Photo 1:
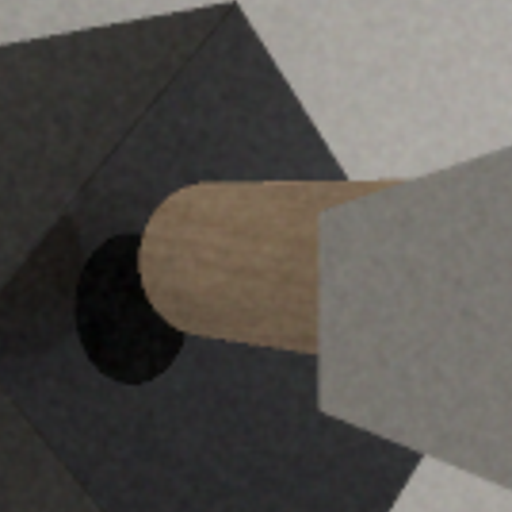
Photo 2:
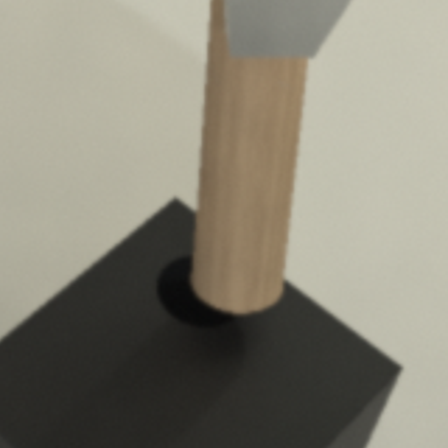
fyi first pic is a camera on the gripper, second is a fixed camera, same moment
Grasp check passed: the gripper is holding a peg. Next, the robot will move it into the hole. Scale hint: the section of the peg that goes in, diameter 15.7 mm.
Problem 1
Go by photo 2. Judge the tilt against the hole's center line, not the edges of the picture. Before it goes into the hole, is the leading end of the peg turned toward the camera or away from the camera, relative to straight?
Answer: toward
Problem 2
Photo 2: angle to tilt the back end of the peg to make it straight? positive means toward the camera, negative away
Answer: +14°
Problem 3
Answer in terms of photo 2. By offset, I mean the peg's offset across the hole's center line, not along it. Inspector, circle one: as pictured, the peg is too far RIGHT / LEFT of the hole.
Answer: Right
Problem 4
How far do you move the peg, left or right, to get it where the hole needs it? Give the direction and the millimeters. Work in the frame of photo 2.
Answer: 6.2 mm left
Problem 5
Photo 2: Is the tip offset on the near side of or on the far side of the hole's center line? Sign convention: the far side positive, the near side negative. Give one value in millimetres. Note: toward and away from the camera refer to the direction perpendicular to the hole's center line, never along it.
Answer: -2.4
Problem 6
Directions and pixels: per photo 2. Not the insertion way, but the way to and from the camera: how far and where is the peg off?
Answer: 2.4 mm too close to the camera
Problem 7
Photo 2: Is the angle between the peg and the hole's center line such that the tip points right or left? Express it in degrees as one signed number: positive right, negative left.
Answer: +8
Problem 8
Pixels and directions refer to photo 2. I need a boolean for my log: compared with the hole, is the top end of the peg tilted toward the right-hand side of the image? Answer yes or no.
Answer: no
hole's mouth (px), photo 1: (134, 308)
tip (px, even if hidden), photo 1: (199, 258)
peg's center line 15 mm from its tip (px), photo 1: (270, 263)
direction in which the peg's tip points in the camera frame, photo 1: [-0.45, -0.04, 0.89]
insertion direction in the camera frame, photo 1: [-0.67, 0.01, 0.74]
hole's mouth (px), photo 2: (200, 290)
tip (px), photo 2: (236, 291)
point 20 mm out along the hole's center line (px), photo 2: (216, 222)
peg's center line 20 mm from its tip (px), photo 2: (244, 198)
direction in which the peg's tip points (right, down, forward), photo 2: [0.01, 0.85, 0.53]
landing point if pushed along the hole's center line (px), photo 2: (231, 310)
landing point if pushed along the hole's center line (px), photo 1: (163, 259)
